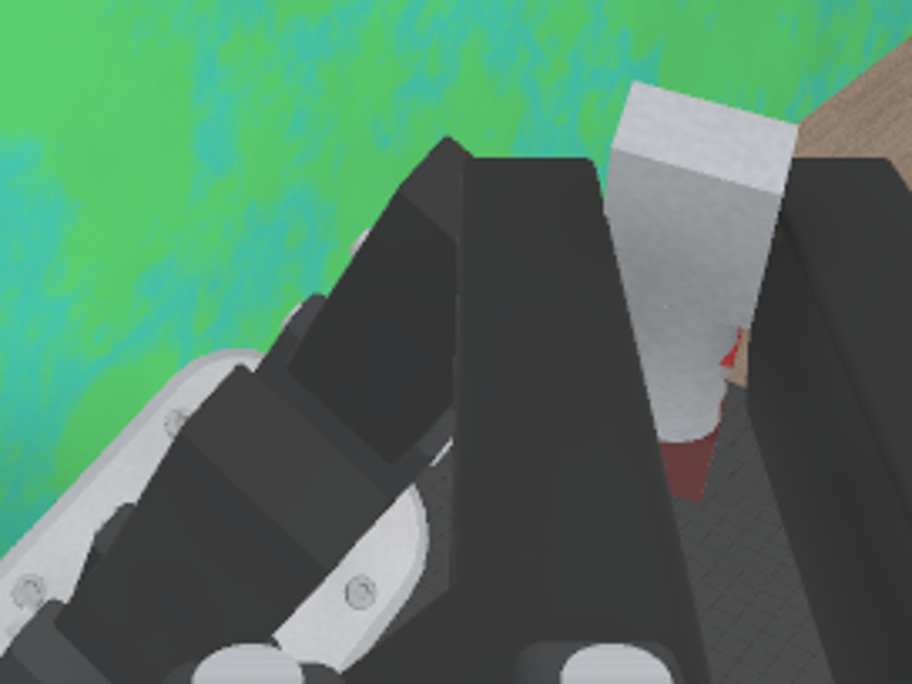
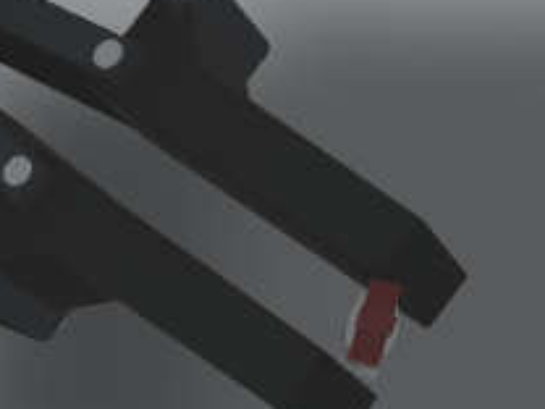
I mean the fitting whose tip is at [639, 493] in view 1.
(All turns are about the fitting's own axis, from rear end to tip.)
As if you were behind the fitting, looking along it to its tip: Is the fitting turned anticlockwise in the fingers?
no
